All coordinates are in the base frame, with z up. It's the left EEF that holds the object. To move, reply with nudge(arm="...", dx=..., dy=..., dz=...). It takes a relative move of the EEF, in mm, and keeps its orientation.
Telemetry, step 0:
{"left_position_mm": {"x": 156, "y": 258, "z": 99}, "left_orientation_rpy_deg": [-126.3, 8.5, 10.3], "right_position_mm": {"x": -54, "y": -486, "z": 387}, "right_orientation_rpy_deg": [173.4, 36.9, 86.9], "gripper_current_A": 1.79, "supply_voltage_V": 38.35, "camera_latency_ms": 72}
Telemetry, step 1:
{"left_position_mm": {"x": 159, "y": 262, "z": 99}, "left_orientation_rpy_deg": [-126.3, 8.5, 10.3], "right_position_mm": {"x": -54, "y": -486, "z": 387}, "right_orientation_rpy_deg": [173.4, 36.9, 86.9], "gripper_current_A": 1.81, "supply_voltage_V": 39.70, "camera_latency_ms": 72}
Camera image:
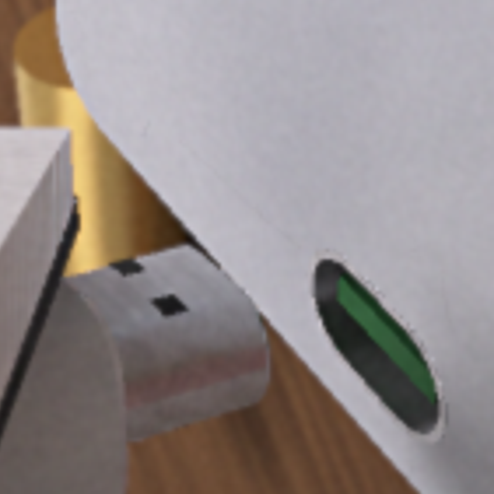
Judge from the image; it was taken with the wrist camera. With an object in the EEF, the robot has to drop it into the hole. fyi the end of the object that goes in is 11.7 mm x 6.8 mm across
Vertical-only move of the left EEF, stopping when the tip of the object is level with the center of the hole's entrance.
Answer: nudge(arm="left", dx=0, dy=0, dz=-7)
